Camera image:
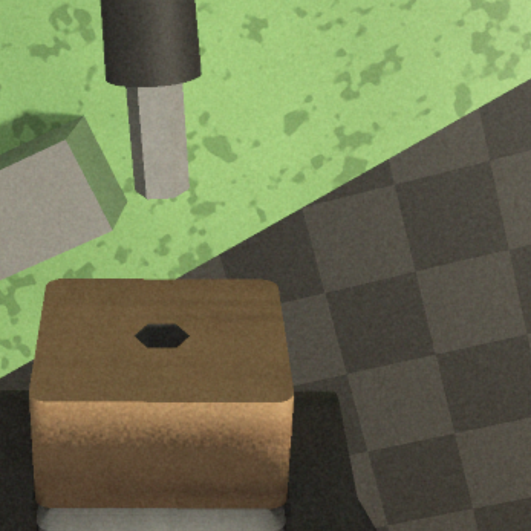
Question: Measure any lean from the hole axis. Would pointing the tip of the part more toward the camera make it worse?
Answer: Yes
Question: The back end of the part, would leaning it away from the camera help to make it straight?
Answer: No
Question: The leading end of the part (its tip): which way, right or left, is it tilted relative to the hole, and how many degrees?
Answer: Right, 4°
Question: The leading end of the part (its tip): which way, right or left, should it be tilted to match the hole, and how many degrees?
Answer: Left, 4°
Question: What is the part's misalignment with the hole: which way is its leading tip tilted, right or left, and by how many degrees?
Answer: Right, 4 degrees
